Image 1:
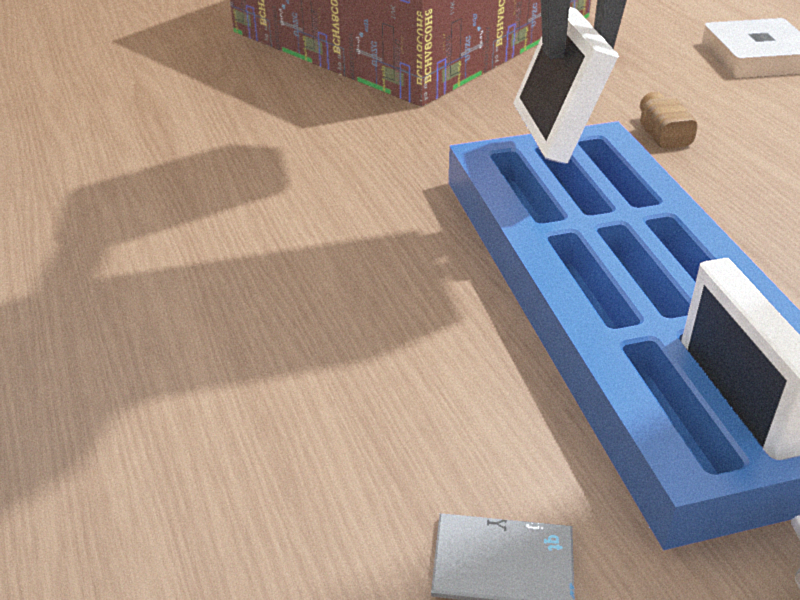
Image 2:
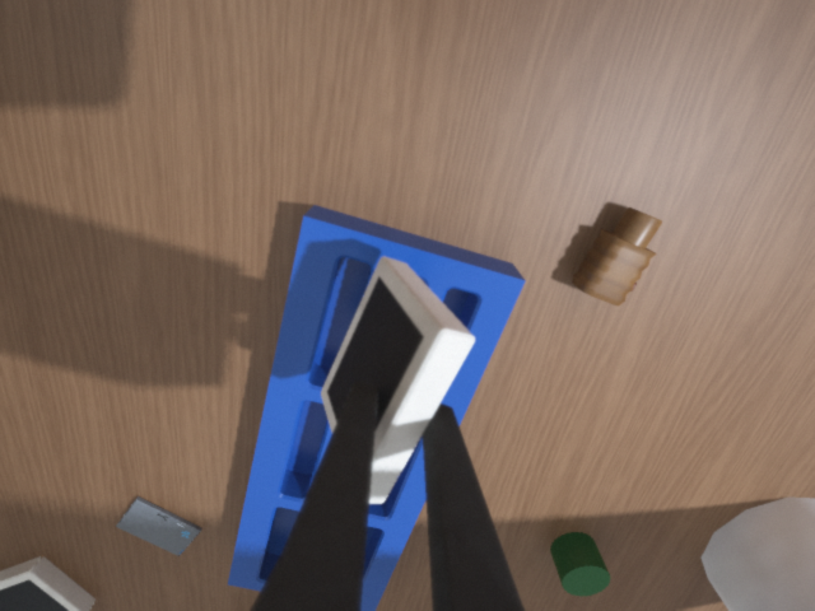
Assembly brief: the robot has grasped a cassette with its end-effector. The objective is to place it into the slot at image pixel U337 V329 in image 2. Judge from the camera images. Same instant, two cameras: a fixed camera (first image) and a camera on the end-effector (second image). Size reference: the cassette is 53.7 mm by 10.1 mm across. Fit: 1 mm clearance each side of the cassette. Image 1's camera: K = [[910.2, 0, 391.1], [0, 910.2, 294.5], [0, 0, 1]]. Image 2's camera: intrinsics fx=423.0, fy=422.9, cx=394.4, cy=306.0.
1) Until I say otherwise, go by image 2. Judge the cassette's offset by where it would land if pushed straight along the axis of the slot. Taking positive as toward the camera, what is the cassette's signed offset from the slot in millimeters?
+10.2 mm
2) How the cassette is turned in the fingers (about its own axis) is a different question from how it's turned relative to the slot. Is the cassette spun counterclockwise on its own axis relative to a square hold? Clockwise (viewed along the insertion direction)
no
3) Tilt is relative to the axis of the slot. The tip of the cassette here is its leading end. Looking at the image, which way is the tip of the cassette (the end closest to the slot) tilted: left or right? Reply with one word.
left
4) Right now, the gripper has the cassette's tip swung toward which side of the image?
Left
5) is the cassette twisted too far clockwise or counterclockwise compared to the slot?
clockwise
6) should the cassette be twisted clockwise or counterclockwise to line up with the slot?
counterclockwise
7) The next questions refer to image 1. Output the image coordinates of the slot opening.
(525, 183)
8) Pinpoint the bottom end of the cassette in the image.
(538, 132)
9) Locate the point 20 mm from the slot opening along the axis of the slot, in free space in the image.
(529, 139)
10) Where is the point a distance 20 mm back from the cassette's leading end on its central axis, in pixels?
(558, 87)
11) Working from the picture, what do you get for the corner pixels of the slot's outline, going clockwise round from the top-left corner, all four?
(489, 152), (515, 148), (567, 218), (537, 222)
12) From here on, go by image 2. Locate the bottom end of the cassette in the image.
(361, 331)
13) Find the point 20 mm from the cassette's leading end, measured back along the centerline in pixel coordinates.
(379, 367)
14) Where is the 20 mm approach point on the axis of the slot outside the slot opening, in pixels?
(329, 357)
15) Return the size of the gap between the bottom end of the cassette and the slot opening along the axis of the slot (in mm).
16.3
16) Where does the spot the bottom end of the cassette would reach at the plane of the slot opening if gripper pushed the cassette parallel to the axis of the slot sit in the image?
(365, 310)
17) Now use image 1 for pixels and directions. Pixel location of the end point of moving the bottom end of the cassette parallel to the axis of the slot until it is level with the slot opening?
(534, 167)
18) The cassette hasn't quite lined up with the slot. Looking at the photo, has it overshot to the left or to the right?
It has overshot to the right.
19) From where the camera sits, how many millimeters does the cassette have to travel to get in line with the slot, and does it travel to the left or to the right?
3.1 mm, to the left
